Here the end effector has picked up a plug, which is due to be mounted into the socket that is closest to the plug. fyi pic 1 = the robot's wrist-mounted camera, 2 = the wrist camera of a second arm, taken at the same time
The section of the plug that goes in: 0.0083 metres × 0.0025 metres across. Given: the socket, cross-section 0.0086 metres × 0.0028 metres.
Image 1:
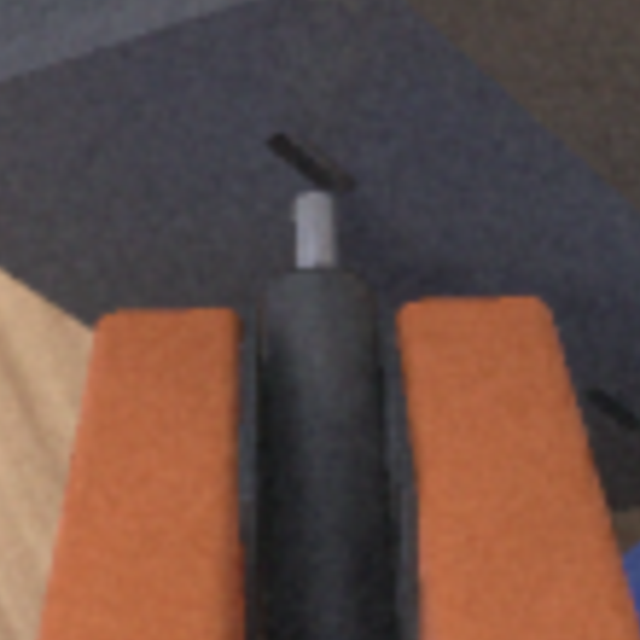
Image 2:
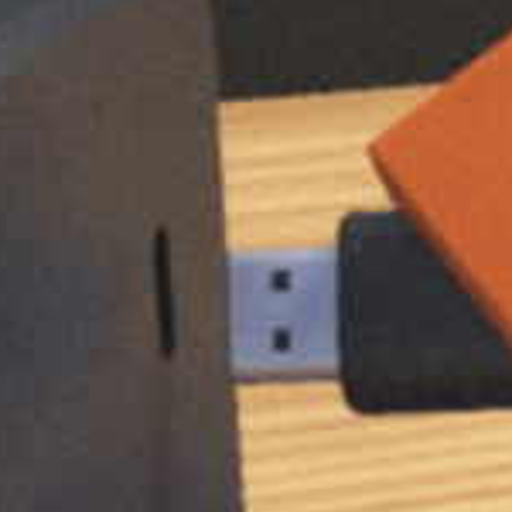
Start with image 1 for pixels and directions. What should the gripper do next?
Swing the plug's tail end 5° to the left and 7° away from the viewer, pivoting on its tip. Roll it 32° anticlockwise, as seen from its tail end. Move the plug 1.1 mm toward the viewer. Then guide it straight in.
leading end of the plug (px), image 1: (315, 227)
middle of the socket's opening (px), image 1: (312, 164)
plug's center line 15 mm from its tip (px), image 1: (324, 426)
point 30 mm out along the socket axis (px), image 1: (280, 598)
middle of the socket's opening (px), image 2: (164, 294)
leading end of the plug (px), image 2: (229, 318)
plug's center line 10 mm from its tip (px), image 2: (395, 312)
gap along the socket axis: 4.1 mm
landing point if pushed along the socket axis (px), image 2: (164, 314)
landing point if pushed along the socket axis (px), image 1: (319, 172)

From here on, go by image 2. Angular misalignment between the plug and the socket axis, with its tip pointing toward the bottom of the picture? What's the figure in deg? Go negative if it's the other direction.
+5

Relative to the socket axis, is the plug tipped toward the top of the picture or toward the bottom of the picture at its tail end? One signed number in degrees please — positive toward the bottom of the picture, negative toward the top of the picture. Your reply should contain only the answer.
-5

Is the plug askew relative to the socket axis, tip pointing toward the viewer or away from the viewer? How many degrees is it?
toward, 7°

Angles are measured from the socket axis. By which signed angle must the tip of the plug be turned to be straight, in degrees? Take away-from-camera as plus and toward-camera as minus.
+7°
